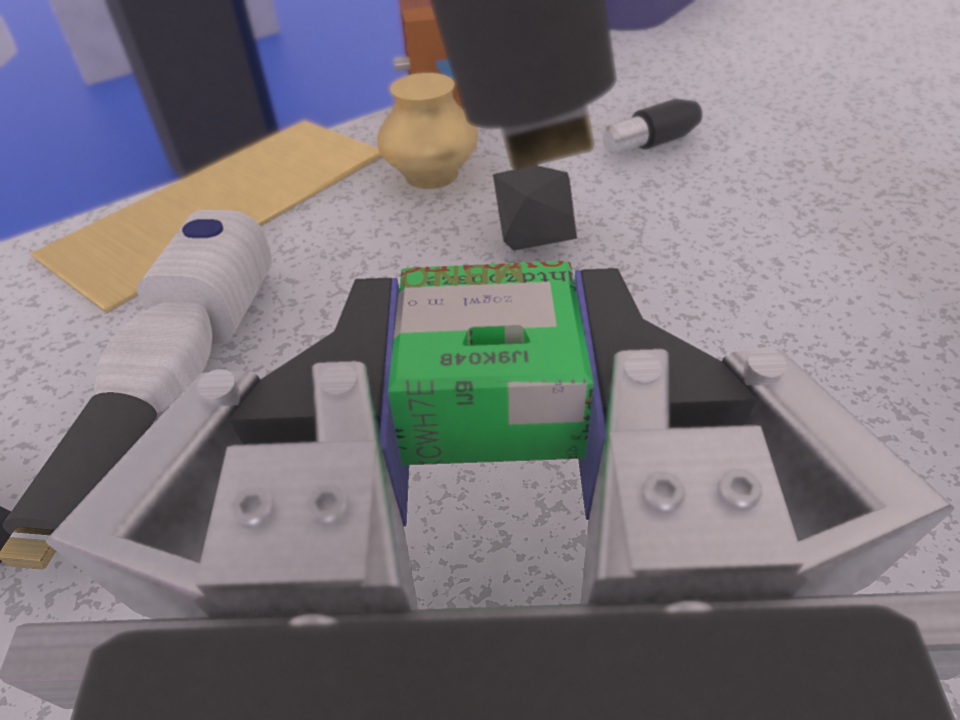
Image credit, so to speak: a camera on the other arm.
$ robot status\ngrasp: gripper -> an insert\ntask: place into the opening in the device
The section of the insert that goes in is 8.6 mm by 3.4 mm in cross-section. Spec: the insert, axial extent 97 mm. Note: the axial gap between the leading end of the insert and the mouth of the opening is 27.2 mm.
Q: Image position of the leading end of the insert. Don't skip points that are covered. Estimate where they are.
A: (552, 152)
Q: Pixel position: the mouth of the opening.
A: (495, 335)
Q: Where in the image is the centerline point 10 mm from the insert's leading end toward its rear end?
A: (530, 57)
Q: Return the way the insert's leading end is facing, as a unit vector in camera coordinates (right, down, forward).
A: [0.27, 0.68, 0.68]
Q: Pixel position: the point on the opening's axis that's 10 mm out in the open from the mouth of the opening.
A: (494, 274)
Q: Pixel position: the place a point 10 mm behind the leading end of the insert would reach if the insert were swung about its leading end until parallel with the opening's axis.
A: (555, 52)
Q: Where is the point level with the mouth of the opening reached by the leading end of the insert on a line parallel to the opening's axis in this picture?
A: (544, 347)
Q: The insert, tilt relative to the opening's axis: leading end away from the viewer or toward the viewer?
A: Away
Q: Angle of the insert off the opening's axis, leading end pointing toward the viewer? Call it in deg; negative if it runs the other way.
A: -1.6
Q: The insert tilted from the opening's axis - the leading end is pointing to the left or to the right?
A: Right
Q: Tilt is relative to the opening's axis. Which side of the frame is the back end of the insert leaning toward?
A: Left
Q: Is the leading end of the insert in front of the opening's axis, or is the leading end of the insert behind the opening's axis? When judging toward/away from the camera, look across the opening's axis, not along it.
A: In front
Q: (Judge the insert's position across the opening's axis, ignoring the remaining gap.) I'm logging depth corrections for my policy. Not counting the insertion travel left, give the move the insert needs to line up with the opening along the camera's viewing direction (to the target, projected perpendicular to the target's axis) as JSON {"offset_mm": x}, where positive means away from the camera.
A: {"offset_mm": 2.4}
